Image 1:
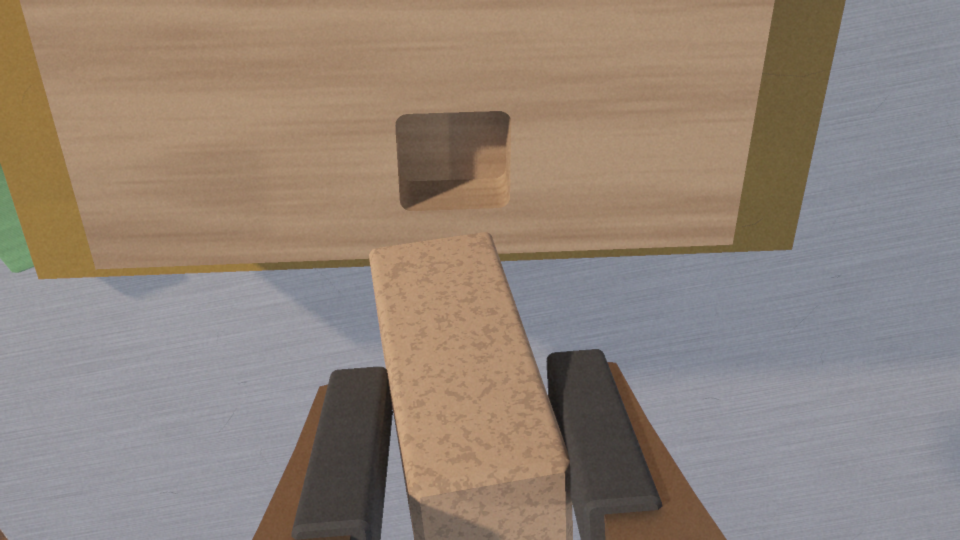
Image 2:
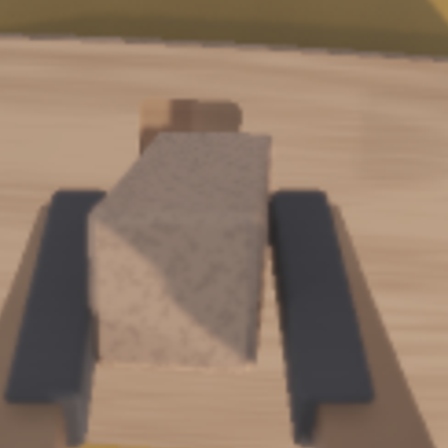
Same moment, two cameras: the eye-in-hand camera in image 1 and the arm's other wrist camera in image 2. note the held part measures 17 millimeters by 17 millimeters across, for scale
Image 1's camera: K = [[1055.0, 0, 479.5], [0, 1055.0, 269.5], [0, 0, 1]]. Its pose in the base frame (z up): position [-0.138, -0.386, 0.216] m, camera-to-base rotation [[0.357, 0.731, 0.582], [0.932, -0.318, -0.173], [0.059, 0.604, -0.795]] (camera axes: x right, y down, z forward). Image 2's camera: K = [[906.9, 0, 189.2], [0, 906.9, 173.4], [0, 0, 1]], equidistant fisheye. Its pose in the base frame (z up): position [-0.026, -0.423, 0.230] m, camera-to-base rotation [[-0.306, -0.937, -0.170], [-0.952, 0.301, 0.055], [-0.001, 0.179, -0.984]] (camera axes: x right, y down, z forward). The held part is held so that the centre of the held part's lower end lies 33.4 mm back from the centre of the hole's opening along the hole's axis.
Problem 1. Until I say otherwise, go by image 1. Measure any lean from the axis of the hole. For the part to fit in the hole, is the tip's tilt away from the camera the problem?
Yes

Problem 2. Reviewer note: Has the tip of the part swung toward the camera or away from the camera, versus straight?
The tip has swung 2.7° away from the camera.

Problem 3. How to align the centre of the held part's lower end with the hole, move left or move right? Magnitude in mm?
right, 4.1 mm

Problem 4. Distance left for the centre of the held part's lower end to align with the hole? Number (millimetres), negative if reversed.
-4.1

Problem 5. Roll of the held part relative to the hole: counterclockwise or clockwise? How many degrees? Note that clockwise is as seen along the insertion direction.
counterclockwise, 2.9°

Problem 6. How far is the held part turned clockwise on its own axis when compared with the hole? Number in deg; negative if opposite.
-2.9

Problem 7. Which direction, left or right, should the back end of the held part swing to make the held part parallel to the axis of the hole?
left
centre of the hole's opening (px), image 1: (454, 162)
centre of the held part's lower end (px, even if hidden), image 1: (434, 286)
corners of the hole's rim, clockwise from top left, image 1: (394, 114), (511, 110), (510, 207), (400, 211)
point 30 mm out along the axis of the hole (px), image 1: (462, 272)
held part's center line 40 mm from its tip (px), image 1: (486, 493)
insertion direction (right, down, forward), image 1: [-0.06, -0.60, 0.79]
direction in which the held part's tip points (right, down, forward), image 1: [-0.18, -0.56, 0.81]
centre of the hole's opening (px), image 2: (188, 150)
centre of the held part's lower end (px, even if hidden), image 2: (215, 187)
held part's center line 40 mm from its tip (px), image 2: (179, 277)
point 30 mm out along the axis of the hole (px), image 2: (188, 181)
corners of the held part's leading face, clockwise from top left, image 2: (164, 136), (267, 139), (265, 238), (165, 235)
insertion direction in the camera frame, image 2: [0.00, -0.18, 0.98]
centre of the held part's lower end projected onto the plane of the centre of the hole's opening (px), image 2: (210, 152)
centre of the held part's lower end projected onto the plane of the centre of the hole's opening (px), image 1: (429, 162)

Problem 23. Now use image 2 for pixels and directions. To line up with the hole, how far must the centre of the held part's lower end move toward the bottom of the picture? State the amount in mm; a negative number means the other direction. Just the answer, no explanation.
-0.4

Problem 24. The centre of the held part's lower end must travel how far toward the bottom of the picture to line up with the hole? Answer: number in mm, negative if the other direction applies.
-0.4

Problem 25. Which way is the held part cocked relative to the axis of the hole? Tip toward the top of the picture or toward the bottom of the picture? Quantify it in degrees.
up, 2.5°
